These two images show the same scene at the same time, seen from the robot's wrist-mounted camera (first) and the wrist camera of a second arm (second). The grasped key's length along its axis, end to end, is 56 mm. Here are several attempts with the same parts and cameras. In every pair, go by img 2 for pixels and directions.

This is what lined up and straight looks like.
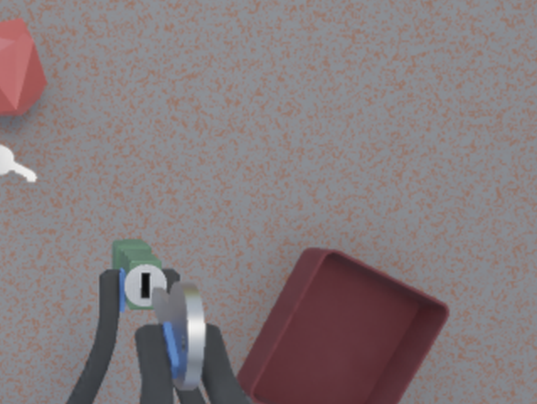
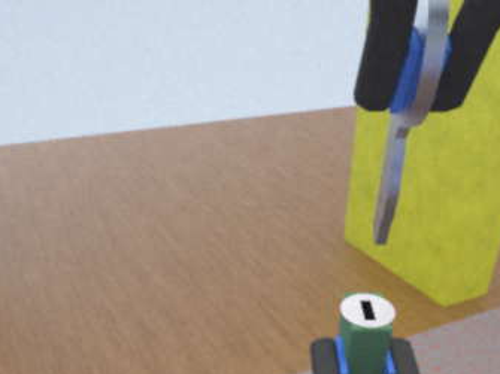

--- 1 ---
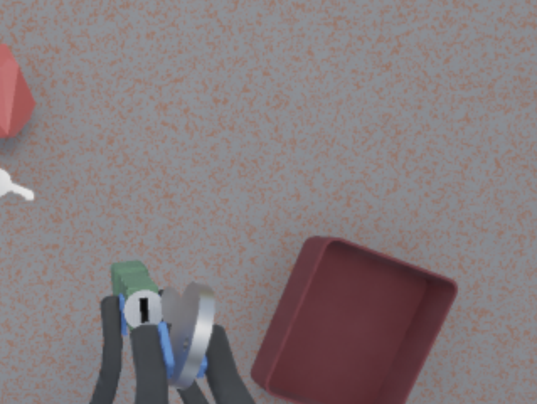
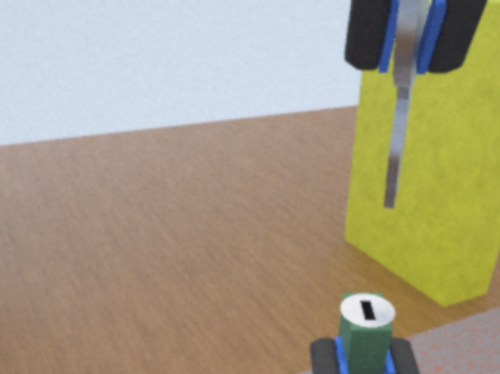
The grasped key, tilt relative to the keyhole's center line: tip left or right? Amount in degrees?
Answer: Right, 3°
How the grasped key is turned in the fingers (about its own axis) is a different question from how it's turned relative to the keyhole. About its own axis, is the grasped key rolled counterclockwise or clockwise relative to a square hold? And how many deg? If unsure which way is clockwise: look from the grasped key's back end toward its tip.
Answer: Clockwise, 14°
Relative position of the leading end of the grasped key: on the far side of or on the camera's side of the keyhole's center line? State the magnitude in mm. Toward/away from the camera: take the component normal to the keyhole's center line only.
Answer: Far side, 10 mm
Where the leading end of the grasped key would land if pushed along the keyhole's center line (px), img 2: (373, 289)

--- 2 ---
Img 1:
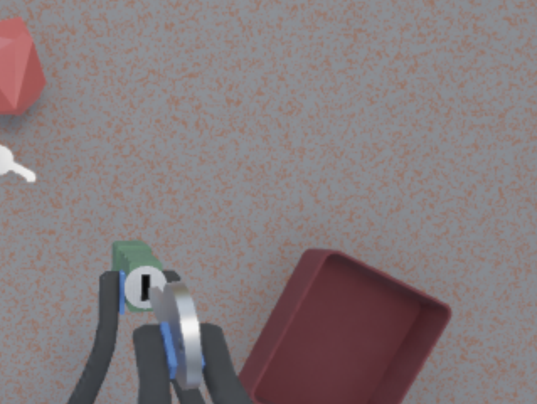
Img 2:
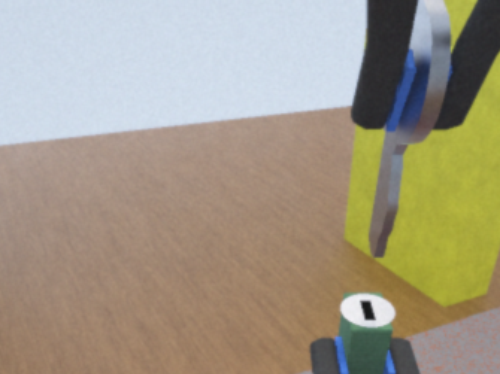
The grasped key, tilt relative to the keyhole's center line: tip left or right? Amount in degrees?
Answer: 0°
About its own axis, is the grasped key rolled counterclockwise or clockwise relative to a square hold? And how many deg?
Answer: Counterclockwise, 8°
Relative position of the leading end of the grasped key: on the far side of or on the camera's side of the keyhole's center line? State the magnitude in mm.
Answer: 0 mm
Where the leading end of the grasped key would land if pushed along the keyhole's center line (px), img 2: (367, 310)

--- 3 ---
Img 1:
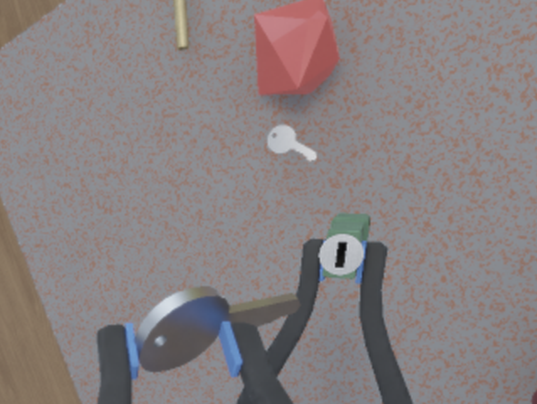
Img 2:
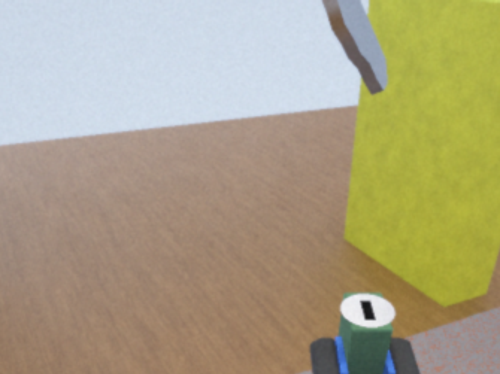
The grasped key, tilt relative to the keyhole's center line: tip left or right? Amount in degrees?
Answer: Right, 32°
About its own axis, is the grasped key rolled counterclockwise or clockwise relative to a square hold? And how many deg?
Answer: Clockwise, 26°
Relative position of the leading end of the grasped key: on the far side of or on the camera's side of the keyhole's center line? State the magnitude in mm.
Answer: Camera's side, 8 mm
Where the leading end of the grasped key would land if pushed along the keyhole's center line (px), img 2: (344, 324)
